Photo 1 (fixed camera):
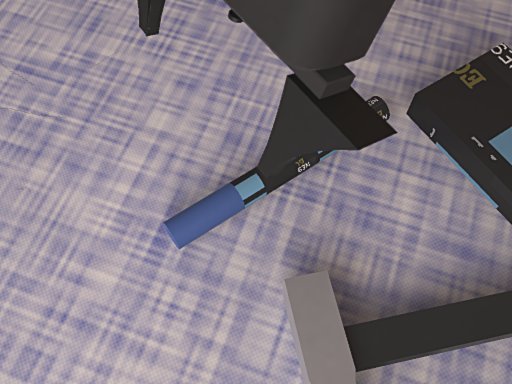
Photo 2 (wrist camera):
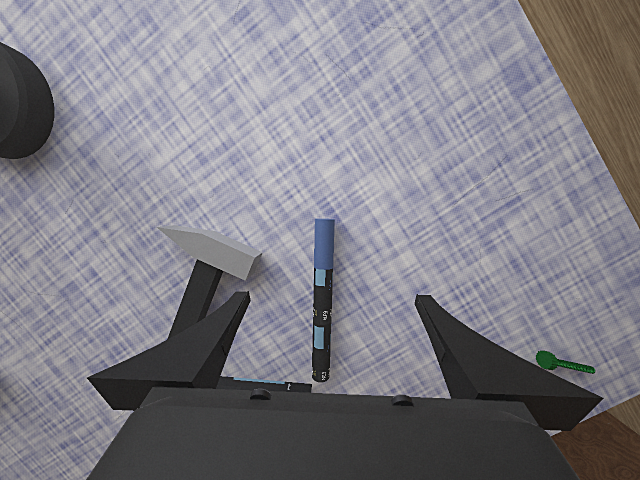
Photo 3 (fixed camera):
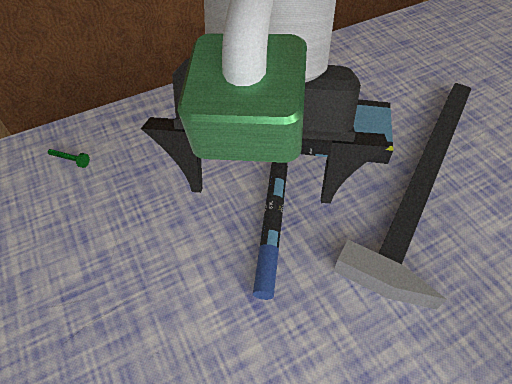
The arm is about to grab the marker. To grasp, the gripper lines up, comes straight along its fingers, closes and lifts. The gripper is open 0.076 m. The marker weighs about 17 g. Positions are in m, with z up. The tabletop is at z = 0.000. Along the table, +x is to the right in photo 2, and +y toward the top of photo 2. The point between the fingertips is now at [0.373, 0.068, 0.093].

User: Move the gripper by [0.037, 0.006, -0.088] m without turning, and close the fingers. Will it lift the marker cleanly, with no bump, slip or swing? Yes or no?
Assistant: No
